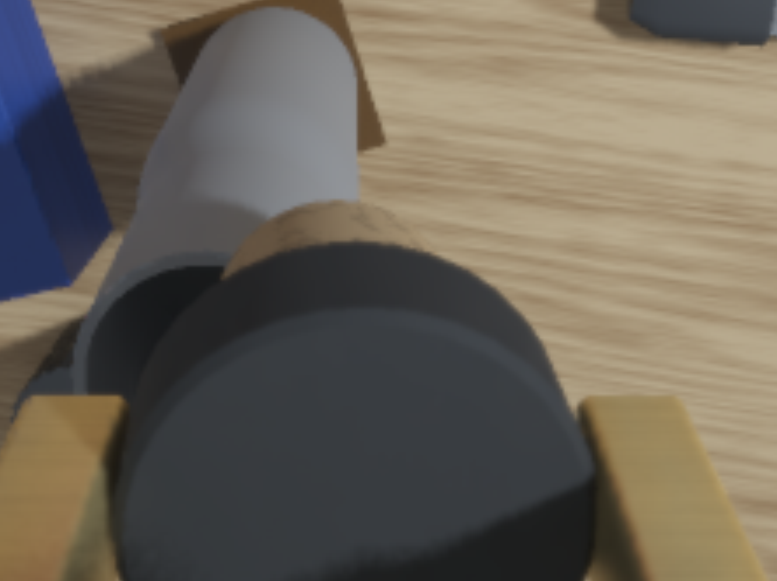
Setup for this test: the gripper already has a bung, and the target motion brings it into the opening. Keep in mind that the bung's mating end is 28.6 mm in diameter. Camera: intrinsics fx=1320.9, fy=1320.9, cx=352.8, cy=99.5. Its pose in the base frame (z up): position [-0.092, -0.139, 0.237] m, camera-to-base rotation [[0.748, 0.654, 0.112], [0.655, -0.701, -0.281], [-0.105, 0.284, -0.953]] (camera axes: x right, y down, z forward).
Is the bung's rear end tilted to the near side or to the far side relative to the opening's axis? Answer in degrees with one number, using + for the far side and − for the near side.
+1

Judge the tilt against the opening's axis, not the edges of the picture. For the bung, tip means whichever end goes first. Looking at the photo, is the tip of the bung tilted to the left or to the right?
To the left.

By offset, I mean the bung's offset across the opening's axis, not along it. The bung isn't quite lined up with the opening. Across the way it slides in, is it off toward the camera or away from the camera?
toward

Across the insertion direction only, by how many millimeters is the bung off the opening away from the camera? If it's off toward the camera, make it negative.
-14 mm

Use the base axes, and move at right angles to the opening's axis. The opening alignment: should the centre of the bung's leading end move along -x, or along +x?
-x

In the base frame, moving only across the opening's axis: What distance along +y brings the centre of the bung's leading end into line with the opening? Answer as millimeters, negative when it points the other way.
-19

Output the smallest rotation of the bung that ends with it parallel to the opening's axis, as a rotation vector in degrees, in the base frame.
[1, -4, 0]

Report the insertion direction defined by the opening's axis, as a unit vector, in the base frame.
[-0.06, -0.09, -0.99]

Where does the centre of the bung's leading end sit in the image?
(334, 310)

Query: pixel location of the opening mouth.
(207, 379)

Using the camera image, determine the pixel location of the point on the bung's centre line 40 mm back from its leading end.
(357, 519)

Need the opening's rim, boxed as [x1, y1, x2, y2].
[85, 265, 328, 487]

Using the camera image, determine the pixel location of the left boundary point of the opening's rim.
(85, 362)

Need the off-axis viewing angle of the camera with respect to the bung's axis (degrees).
26°

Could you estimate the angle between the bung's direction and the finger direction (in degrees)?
3°

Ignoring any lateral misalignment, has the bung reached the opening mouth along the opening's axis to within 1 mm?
no

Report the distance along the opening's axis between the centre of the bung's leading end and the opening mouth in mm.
6 mm

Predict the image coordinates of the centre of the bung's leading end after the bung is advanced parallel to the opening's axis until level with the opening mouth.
(335, 288)
